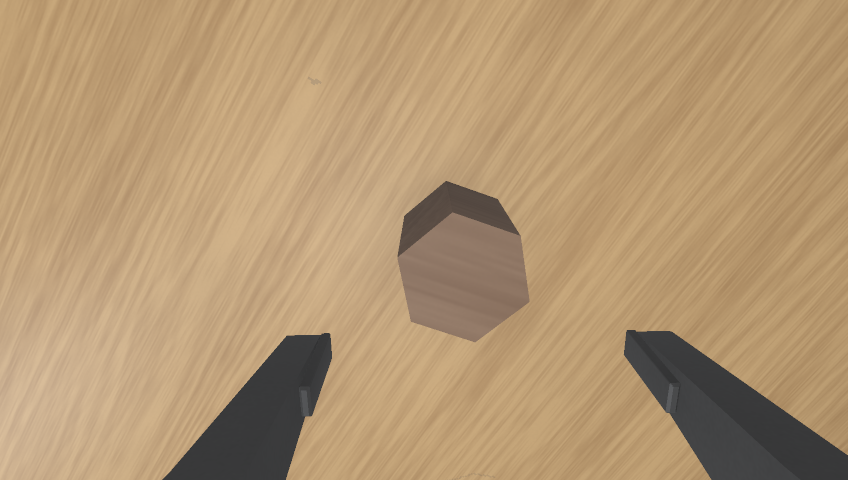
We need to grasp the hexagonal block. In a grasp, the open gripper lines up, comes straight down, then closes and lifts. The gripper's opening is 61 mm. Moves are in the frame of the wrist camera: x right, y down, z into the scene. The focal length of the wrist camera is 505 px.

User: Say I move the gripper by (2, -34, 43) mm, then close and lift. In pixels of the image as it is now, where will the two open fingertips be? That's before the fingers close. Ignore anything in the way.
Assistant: (364, 197) and (573, 195)

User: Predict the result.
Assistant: It slips out as the fingers close.

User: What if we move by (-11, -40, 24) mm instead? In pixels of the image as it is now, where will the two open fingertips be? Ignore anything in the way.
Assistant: (306, 168) and (543, 164)

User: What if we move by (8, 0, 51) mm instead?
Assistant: (387, 310) and (584, 308)

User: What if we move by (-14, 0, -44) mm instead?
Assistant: (153, 420) and (655, 415)

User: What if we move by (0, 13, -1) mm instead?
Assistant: (331, 406) and (625, 403)

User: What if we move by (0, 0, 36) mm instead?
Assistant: (355, 318) and (573, 315)

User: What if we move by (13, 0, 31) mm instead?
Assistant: (401, 321) and (627, 318)
